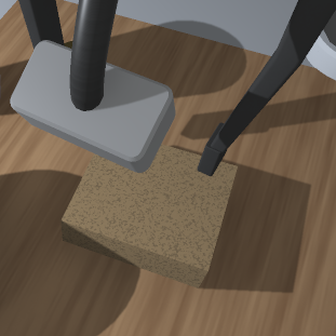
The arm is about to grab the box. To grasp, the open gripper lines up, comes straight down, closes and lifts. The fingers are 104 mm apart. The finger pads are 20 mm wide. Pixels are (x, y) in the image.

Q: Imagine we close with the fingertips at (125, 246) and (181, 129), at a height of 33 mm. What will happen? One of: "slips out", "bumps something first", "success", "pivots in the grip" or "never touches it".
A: never touches it
